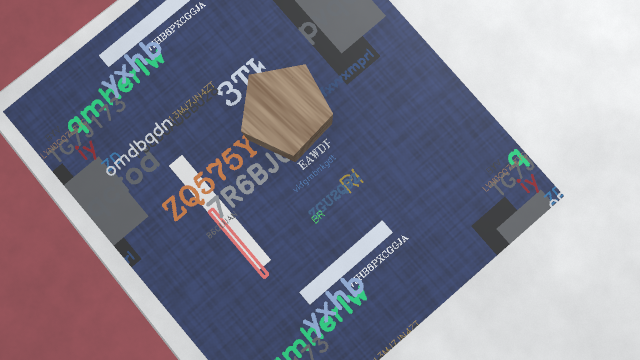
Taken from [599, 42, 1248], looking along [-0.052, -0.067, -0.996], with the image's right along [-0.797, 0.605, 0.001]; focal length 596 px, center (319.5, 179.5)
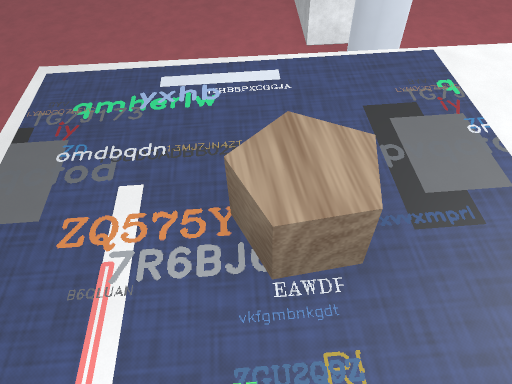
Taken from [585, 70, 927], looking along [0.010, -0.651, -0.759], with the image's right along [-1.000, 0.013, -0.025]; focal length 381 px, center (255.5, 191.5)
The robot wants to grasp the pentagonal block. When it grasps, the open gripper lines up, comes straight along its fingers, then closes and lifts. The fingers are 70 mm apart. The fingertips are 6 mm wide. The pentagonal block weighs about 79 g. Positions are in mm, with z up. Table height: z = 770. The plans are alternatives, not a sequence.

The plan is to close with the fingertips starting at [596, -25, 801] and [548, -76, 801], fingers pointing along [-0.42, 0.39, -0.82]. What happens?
It's held firmly, and lifts cleanly.

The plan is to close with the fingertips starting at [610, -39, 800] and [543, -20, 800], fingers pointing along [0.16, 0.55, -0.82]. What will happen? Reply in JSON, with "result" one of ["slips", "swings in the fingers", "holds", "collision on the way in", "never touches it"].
{"result": "collision on the way in"}

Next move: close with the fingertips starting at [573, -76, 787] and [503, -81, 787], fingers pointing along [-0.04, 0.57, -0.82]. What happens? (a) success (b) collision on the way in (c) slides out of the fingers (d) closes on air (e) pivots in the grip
b

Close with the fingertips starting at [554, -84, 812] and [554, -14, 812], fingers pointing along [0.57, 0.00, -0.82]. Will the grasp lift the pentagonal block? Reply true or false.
false

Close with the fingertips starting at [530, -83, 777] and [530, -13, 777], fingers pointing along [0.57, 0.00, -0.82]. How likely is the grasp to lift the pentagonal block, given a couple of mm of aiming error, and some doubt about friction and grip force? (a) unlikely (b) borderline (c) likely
a

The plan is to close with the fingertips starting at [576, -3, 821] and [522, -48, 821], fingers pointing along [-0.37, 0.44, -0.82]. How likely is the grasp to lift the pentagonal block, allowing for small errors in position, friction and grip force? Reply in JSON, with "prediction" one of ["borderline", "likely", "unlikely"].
{"prediction": "unlikely"}

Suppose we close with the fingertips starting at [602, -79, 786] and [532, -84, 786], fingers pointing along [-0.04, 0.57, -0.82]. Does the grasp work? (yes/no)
no

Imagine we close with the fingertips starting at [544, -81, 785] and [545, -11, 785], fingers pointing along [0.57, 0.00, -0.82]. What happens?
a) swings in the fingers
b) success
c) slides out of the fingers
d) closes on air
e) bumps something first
b

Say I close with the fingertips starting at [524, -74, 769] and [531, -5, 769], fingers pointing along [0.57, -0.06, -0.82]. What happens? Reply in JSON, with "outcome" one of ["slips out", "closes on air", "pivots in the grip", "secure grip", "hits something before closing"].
{"outcome": "hits something before closing"}
